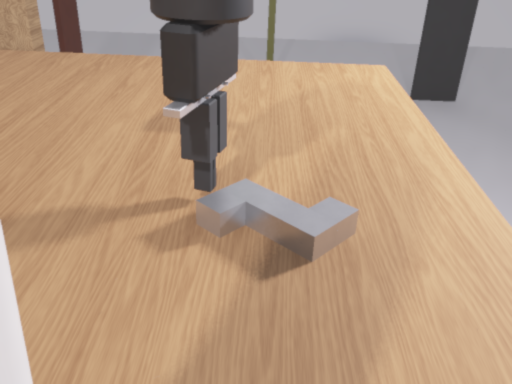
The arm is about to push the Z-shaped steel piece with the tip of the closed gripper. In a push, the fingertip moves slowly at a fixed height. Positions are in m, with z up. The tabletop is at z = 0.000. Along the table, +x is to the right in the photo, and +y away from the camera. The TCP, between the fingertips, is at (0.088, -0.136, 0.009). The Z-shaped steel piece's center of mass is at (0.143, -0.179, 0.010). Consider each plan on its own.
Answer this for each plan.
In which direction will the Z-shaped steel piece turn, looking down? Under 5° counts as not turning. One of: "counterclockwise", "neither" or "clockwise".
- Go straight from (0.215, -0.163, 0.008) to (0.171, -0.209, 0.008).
clockwise
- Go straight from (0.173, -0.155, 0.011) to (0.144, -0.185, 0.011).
clockwise
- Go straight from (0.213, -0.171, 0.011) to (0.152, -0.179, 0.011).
clockwise
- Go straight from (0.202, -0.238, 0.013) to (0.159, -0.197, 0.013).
neither
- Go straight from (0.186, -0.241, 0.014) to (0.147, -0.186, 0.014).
neither
